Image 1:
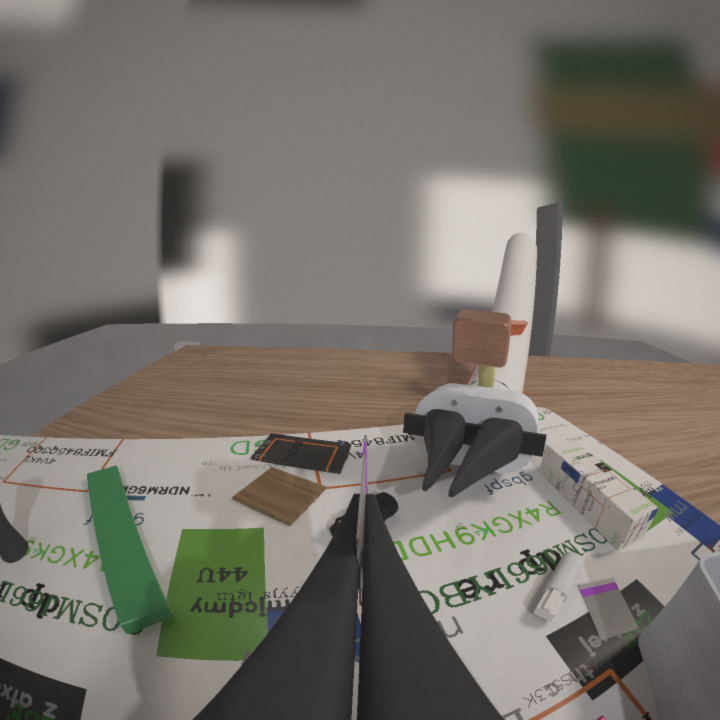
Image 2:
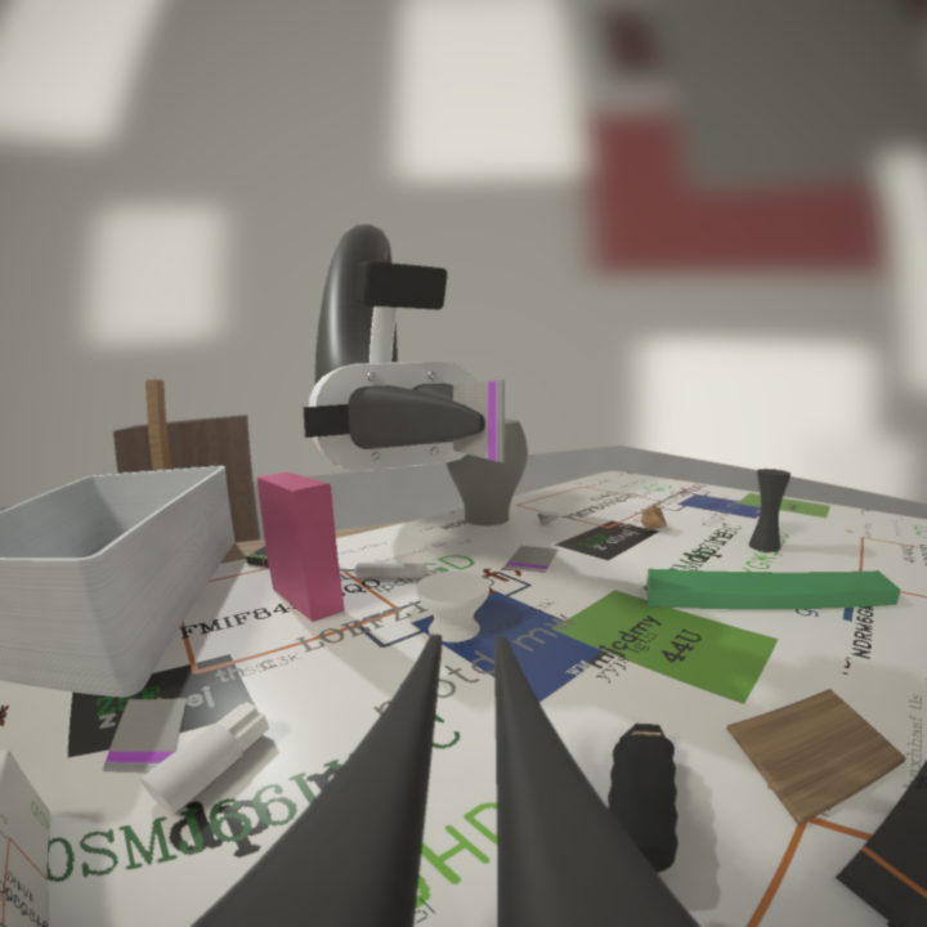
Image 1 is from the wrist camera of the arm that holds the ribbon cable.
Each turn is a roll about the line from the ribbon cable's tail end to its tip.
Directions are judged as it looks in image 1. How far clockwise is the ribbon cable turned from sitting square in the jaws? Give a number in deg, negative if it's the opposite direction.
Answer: -2
